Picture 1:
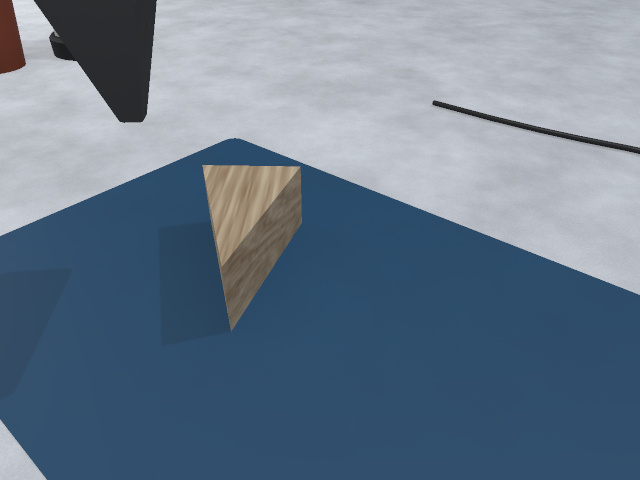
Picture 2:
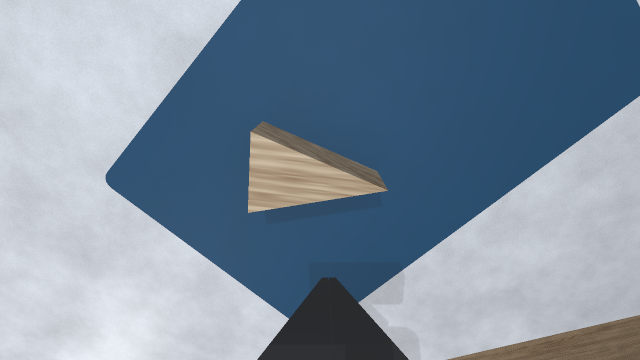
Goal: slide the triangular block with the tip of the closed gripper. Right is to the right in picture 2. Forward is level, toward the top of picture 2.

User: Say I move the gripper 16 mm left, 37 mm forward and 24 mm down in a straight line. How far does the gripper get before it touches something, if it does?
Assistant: All the way
